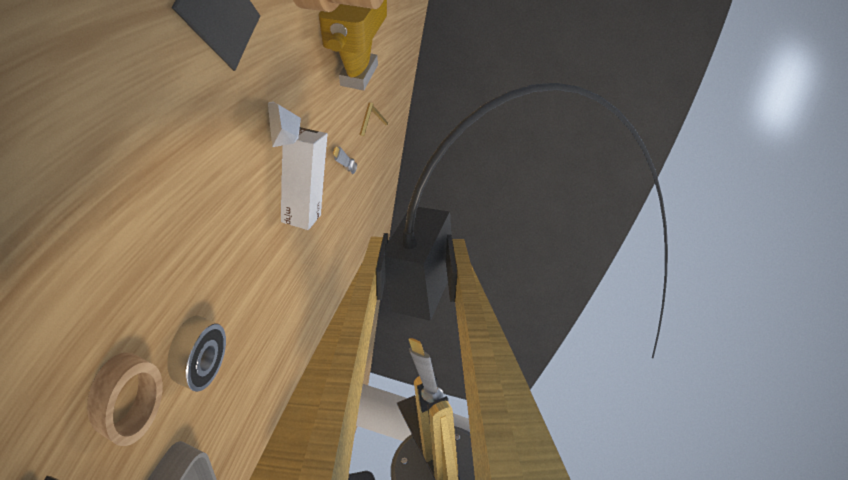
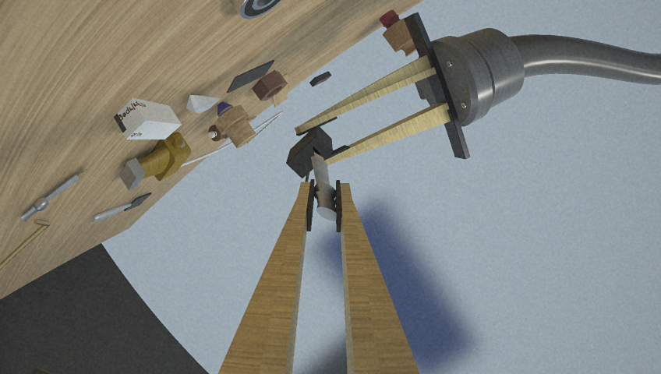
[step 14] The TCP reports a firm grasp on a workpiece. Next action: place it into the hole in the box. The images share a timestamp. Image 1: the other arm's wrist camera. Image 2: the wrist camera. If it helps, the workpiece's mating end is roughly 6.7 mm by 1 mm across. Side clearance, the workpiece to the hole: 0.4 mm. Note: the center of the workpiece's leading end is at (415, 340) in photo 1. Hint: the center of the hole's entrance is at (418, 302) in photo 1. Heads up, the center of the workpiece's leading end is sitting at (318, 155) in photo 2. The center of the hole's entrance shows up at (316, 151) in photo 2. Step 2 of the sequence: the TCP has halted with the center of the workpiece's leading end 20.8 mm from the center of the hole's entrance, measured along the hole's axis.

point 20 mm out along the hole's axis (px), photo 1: (423, 332)
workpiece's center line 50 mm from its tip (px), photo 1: (434, 399)
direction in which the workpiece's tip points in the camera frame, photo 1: [-0.17, -0.77, -0.62]
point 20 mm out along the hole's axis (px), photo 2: (315, 161)
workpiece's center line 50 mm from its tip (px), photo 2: (325, 197)
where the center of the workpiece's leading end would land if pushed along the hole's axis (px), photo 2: (318, 144)
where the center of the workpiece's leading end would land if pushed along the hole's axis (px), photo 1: (409, 309)
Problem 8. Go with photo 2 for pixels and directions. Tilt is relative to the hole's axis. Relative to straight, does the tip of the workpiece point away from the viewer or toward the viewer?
toward
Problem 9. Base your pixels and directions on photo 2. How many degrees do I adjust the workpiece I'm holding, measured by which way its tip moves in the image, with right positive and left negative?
4.6°
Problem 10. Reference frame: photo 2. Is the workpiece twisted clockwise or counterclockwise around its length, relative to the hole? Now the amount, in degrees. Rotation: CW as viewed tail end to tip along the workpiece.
counterclockwise, 13.2°
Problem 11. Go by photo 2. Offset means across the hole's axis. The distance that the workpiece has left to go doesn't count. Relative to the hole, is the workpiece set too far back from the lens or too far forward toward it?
Too far forward toward the lens, 4.4 mm.
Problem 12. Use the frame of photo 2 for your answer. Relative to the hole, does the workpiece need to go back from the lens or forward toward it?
Back from the lens, 4.4 mm.
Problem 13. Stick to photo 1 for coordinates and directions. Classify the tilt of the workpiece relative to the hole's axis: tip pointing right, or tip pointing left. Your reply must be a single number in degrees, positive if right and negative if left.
-4.6
